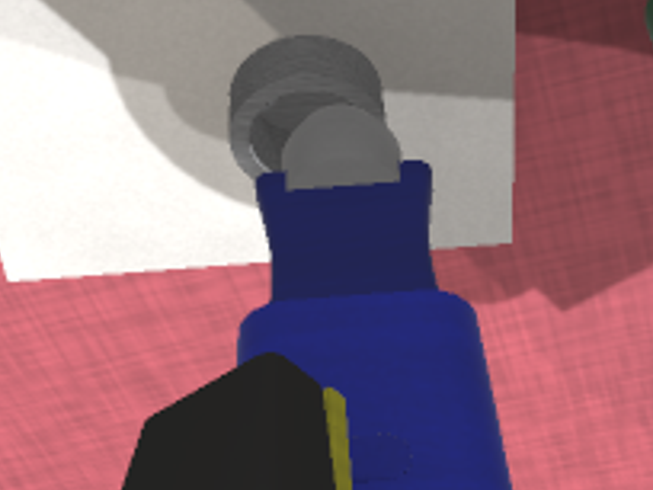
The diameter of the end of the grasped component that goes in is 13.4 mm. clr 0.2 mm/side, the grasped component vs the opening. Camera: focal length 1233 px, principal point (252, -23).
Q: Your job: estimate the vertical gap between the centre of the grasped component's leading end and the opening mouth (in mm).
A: 3.0 mm
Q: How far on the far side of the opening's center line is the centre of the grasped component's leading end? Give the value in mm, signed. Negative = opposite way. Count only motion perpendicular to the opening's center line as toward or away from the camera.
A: -2.5
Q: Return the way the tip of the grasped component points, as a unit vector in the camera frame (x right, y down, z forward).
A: [0.00, -0.51, 0.86]
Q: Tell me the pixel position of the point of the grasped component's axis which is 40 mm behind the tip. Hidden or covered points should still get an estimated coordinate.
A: (365, 424)
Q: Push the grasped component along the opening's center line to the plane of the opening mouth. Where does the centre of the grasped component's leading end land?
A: (337, 119)
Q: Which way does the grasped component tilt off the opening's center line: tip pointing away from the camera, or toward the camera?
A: away
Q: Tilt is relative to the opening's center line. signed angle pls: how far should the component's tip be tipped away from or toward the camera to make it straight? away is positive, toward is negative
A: -3°
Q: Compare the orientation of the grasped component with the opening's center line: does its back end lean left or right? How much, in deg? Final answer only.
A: 0 degrees
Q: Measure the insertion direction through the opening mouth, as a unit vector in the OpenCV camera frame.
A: [0.00, -0.56, 0.83]
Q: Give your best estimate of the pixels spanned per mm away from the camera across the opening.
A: 6.4
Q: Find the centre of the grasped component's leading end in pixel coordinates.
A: (339, 136)
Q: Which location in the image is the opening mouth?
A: (308, 137)
